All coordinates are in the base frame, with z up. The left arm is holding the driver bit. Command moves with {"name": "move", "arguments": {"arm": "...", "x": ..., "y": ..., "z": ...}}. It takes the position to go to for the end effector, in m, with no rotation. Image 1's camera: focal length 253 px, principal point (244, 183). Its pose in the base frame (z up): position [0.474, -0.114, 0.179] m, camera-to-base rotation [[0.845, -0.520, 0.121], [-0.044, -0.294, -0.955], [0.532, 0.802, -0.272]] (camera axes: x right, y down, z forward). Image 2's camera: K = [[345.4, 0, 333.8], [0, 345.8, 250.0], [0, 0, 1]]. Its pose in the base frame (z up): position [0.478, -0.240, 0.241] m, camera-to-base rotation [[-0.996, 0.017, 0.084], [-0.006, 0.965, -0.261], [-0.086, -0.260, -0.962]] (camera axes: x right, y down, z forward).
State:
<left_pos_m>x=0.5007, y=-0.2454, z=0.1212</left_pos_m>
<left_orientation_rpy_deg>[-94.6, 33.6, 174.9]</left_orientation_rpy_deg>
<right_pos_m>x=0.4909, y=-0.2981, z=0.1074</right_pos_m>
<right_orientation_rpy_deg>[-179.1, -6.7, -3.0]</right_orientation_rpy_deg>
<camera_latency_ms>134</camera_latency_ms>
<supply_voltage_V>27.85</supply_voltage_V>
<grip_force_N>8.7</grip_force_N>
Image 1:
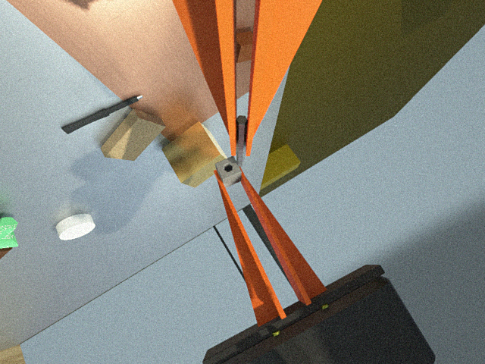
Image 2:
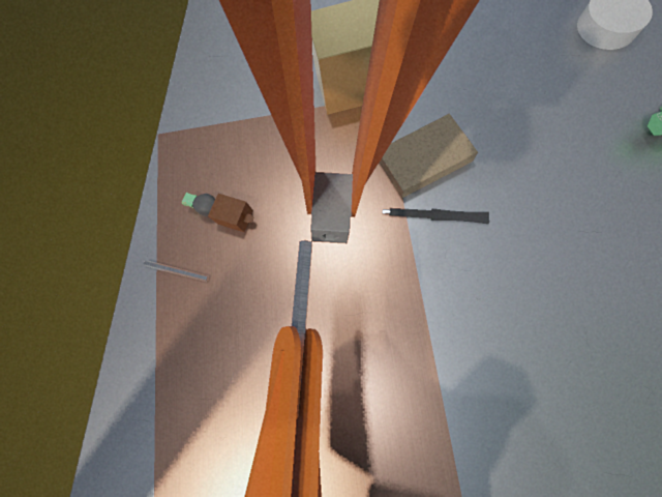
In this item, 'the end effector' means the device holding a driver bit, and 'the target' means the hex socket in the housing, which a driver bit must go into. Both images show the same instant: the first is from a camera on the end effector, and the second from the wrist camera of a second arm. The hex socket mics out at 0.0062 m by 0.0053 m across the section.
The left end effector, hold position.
{"name": "move", "arguments": {"arm": "left", "x": 0.5007, "y": -0.2454, "z": 0.1212}}
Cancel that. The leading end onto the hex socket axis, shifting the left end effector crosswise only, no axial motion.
{"name": "move", "arguments": {"arm": "left", "x": 0.4923, "y": -0.2449, "z": 0.1185}}
